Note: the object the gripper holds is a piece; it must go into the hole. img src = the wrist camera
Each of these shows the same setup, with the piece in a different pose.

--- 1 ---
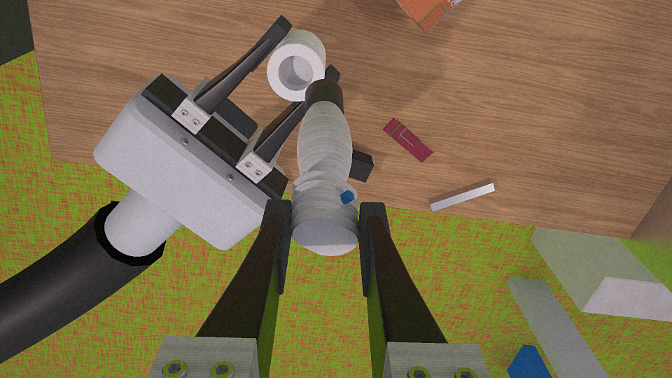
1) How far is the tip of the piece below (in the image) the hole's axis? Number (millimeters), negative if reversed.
0.8
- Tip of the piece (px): [324, 94]

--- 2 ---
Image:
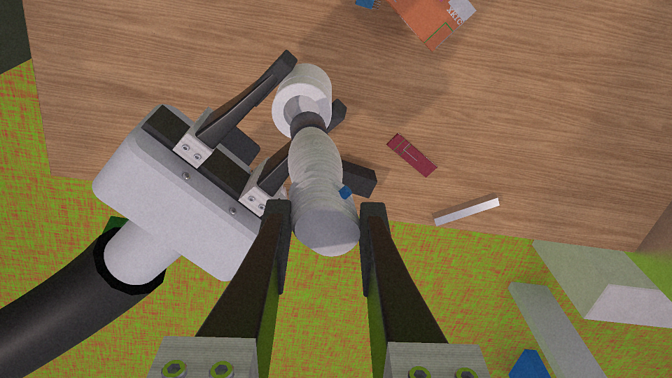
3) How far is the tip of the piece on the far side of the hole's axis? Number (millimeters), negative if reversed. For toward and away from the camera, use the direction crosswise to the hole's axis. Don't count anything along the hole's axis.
2.3
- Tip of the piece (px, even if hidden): [307, 127]

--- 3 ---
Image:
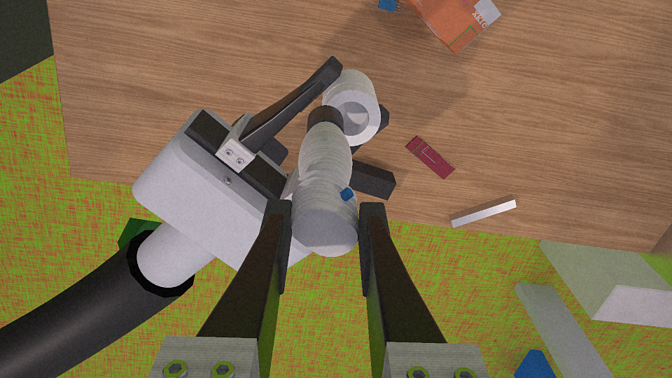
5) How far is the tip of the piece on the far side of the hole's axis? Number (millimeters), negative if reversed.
-3.8
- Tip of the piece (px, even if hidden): [325, 120]

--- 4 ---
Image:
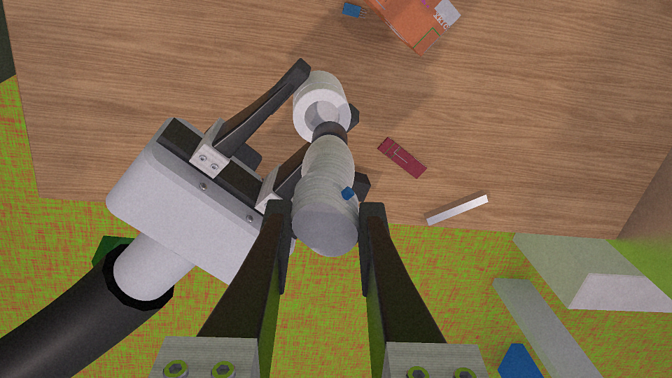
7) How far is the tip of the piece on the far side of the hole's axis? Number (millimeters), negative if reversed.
4.5
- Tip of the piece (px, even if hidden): [329, 137]

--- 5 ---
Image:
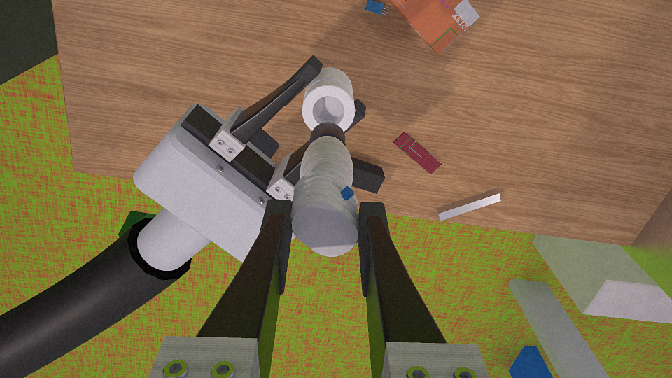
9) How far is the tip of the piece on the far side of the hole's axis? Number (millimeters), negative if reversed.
0.0
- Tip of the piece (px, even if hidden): [327, 138]

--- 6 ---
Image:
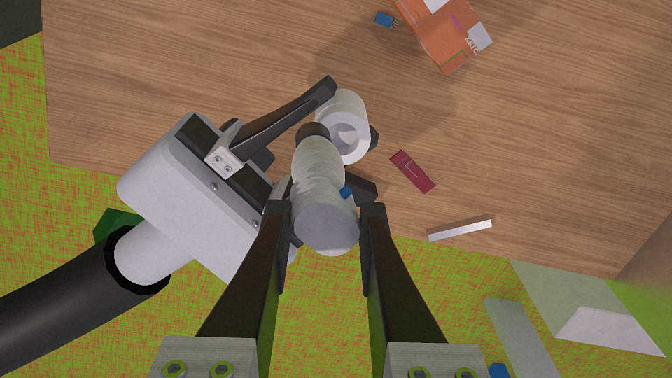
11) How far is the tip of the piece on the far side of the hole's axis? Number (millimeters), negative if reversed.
-4.9
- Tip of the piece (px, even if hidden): [312, 137]

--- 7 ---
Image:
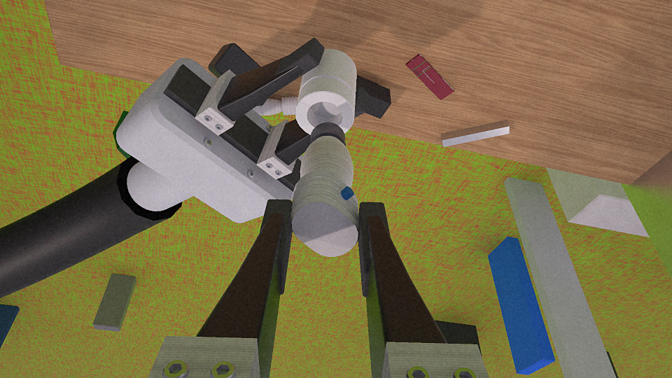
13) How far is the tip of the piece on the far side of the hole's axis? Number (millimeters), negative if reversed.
1.8
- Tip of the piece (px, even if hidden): [327, 138]

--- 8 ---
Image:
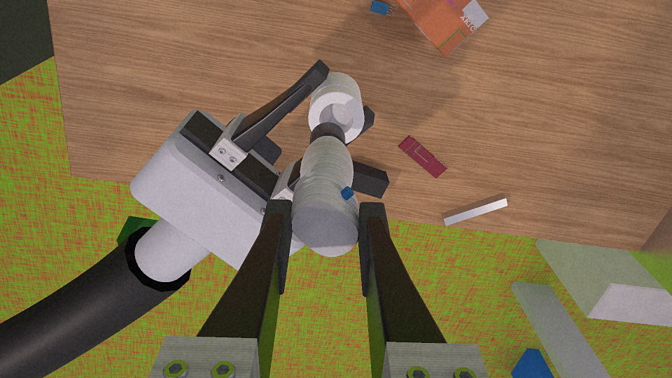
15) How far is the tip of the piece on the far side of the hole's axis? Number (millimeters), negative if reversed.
1.0
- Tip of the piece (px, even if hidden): [327, 138]
